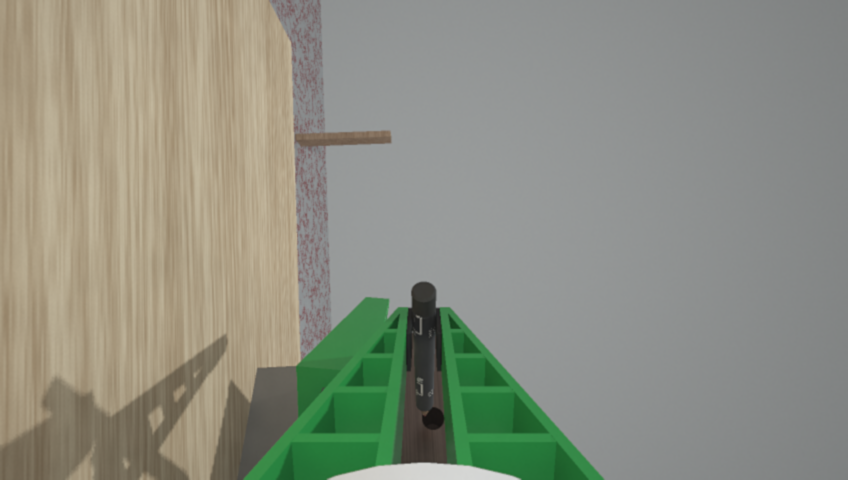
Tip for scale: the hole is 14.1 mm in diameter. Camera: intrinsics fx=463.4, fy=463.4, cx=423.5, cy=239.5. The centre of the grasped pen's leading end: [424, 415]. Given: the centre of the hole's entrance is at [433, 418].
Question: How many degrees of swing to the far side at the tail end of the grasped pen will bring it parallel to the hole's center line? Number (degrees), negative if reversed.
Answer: -3

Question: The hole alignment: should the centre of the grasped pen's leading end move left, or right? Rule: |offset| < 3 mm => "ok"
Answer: Right

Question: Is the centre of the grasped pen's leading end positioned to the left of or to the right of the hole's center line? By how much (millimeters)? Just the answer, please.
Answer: 5 mm left

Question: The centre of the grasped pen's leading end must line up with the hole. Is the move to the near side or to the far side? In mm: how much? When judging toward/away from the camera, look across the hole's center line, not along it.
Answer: 2 mm to the far side

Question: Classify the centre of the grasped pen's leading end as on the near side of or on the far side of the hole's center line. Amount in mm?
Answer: 2 mm to the near side
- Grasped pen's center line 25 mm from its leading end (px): [424, 398]
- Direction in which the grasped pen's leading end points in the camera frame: [0.00, 0.66, 0.75]
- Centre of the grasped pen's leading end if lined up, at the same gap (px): [433, 411]
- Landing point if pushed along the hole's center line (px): [424, 421]
